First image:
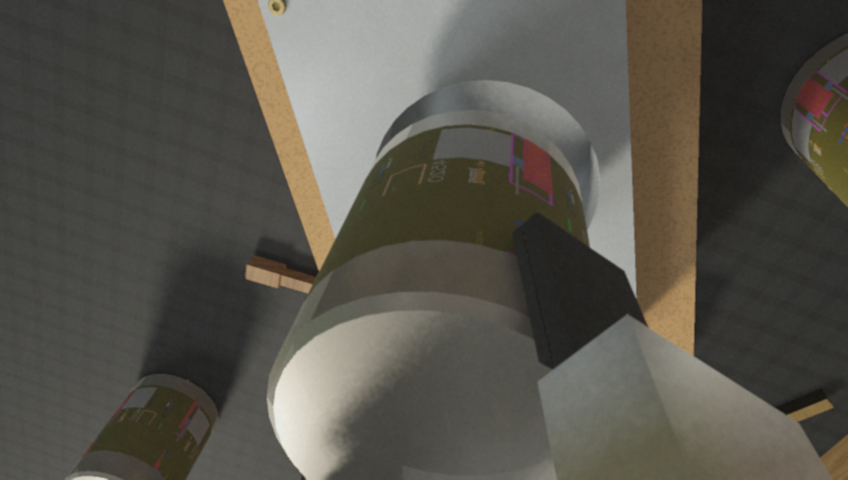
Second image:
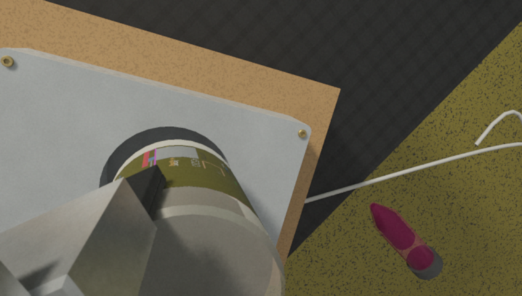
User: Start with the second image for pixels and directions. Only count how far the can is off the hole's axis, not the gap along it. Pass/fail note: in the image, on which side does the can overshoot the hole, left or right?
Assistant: Right
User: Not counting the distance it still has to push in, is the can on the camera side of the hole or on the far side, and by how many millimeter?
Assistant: On the camera side, 1.4 mm.
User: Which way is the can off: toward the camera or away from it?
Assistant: Toward the camera, 1.4 mm.
